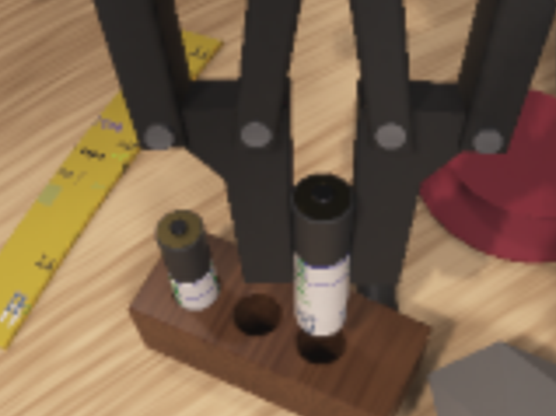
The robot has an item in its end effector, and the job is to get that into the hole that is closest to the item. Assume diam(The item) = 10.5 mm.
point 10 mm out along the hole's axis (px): (321, 321)
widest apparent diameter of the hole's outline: 49 px
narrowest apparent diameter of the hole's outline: 44 px
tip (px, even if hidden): (320, 314)
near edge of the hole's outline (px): (320, 363)
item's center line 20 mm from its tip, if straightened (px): (321, 267)
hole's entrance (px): (321, 341)
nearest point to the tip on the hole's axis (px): (321, 313)
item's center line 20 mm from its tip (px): (321, 268)
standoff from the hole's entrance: 14.1 mm
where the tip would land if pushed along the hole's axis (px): (320, 342)
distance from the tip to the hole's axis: 0.3 mm
